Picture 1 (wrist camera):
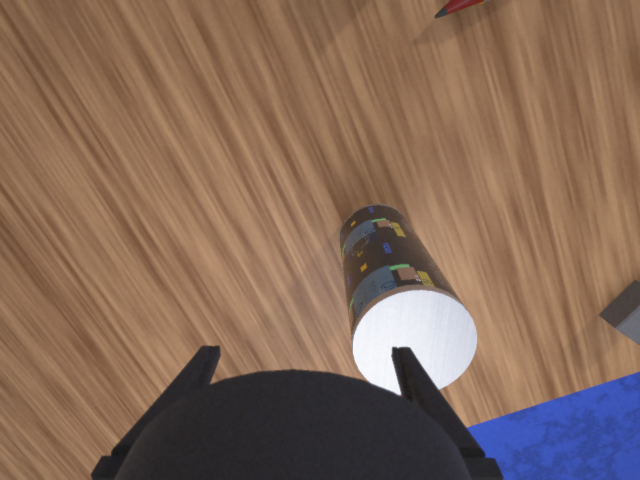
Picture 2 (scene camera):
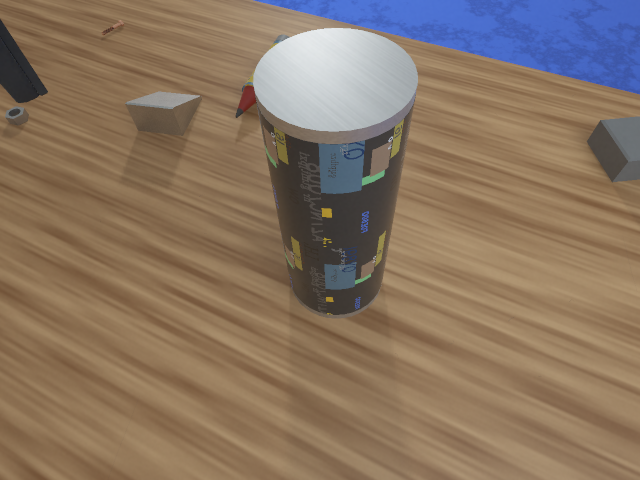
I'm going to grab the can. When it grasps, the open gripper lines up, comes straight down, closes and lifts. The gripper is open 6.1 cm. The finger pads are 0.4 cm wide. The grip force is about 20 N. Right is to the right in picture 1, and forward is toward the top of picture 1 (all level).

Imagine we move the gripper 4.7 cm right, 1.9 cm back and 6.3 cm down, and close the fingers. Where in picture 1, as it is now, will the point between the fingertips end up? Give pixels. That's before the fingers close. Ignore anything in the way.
(400, 308)

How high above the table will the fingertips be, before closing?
9.5 cm

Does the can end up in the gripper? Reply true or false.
true

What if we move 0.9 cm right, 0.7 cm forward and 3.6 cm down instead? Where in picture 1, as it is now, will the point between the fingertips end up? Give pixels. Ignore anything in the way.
(329, 288)

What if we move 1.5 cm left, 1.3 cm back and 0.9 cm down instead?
(270, 364)

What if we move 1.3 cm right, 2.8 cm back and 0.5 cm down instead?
(340, 403)

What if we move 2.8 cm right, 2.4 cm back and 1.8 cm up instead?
(386, 445)

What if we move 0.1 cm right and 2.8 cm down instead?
(311, 310)

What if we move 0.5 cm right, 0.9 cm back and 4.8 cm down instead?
(319, 305)

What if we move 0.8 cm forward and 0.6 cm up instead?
(305, 341)

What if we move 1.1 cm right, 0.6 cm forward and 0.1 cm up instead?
(336, 338)
